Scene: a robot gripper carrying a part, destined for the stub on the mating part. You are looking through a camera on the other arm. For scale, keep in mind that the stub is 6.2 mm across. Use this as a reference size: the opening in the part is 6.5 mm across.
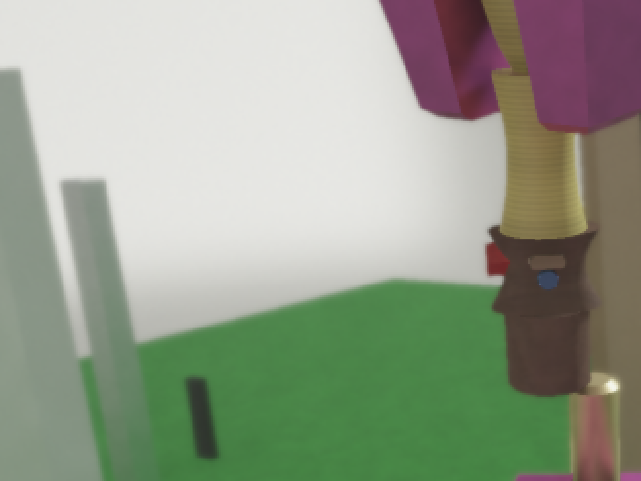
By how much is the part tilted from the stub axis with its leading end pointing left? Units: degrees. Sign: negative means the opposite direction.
0
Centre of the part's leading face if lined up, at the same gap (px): (592, 378)
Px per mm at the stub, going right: 8.1
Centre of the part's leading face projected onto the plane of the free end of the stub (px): (550, 382)
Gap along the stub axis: 0.2 mm
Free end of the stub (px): (592, 379)
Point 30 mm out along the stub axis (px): (585, 134)
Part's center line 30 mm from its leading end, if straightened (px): (538, 134)
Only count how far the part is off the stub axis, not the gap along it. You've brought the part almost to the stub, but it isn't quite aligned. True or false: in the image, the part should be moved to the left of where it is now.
False
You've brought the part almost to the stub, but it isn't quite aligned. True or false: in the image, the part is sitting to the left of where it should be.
True
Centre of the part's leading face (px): (549, 381)
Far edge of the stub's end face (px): (592, 372)
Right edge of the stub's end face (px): (610, 378)
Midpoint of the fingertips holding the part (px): (533, 117)
